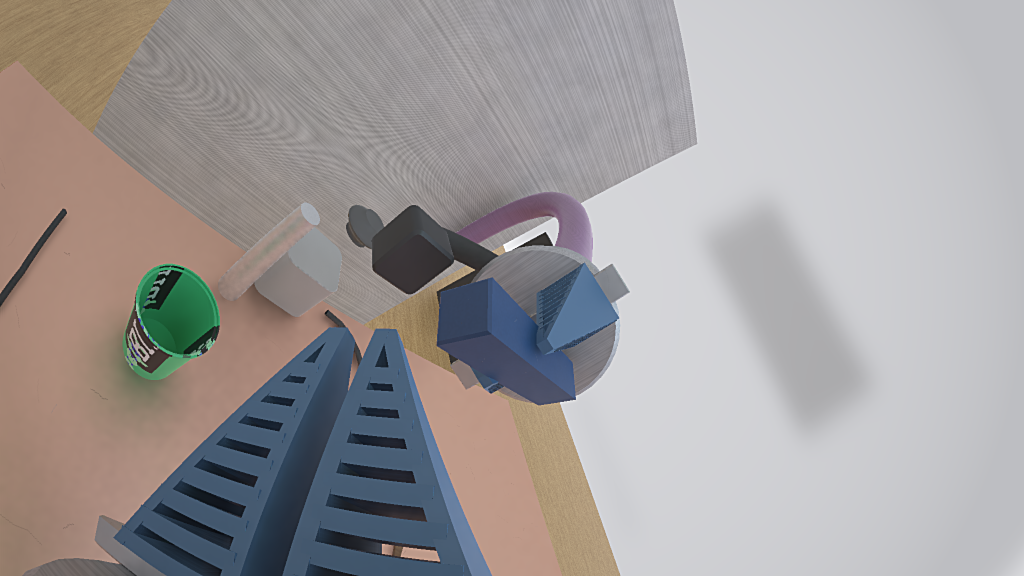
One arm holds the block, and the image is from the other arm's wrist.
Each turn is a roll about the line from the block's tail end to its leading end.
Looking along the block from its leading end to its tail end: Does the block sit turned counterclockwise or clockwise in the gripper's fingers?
clockwise

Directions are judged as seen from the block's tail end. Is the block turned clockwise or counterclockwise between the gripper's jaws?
counterclockwise

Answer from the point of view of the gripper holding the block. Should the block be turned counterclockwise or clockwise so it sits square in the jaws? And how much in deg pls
clockwise, 18 degrees
